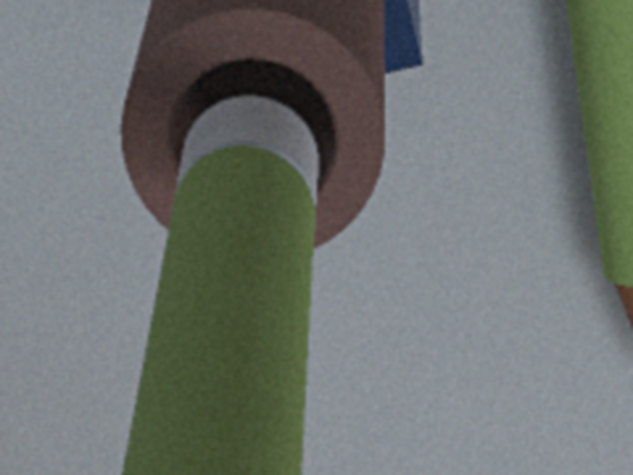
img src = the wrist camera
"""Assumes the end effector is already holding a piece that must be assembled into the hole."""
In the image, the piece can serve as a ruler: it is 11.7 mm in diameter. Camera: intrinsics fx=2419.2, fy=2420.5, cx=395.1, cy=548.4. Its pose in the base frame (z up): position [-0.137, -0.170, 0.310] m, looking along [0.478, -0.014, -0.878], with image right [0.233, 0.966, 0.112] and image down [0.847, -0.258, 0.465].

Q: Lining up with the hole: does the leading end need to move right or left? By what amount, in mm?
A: 0 mm
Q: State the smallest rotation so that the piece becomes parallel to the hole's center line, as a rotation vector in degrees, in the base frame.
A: [0, 0, 0]
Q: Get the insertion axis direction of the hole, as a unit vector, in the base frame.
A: [0.00, 0.10, -0.99]
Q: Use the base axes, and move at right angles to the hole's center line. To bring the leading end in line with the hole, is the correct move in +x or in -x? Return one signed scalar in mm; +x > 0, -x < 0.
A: 0
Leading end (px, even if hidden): (251, 157)
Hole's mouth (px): (253, 139)
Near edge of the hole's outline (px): (262, 60)
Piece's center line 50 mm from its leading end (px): (220, 409)
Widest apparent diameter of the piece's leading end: 111 px
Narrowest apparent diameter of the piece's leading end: 104 px
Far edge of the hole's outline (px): (244, 215)
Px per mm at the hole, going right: 11.3
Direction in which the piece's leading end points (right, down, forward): [-0.01, -0.49, 0.87]
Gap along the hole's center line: 5 mm
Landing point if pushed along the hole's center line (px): (253, 139)
